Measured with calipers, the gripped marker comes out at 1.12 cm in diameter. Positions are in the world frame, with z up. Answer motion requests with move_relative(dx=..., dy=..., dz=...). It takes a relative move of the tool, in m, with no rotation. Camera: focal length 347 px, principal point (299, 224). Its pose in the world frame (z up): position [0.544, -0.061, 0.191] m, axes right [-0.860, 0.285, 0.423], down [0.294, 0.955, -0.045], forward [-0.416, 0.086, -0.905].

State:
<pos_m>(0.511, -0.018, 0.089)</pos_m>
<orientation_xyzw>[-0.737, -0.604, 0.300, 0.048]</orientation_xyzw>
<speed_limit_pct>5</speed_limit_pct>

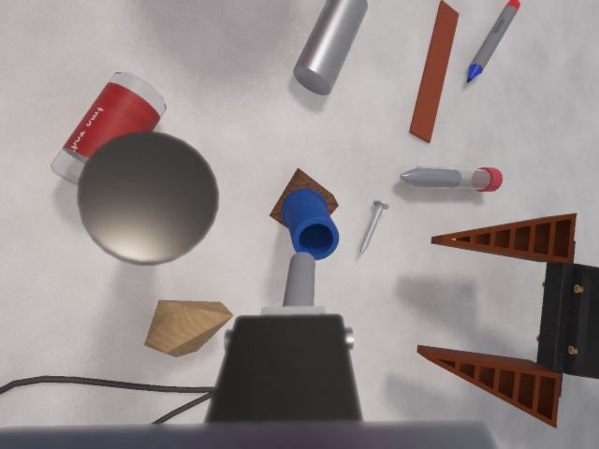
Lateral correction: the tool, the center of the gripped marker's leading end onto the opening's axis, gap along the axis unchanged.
move_relative(dx=-0.006, dy=-0.001, dz=0.003)
